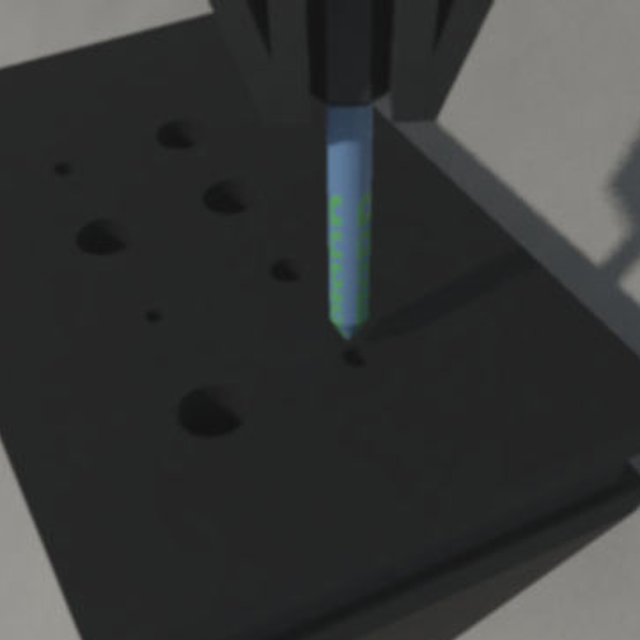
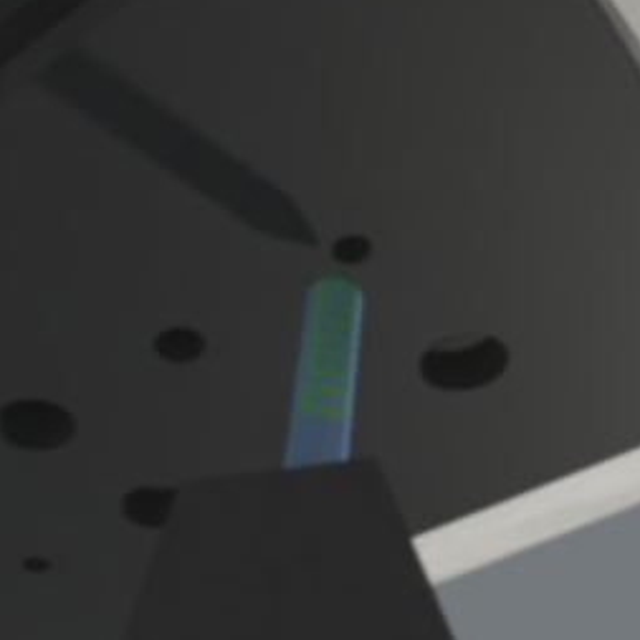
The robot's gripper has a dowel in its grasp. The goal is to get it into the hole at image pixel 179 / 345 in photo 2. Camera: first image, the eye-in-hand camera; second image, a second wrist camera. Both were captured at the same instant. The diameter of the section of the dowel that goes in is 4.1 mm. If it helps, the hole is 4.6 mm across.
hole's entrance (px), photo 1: x=288, y=269
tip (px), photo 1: x=349, y=336
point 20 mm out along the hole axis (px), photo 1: x=277, y=87
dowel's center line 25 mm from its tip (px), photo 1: x=349, y=64
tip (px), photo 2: x=337, y=274
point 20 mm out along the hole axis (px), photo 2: x=178, y=549
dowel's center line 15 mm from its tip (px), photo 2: x=319, y=430
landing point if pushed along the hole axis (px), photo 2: x=335, y=260
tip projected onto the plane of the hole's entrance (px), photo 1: x=348, y=348
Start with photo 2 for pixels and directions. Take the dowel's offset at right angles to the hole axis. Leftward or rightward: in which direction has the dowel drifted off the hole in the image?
Rightward
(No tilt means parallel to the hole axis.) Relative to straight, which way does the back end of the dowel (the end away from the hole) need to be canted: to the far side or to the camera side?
Camera side
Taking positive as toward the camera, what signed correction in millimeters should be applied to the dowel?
-9.0 mm
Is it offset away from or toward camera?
Toward
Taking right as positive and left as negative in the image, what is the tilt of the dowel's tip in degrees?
11°
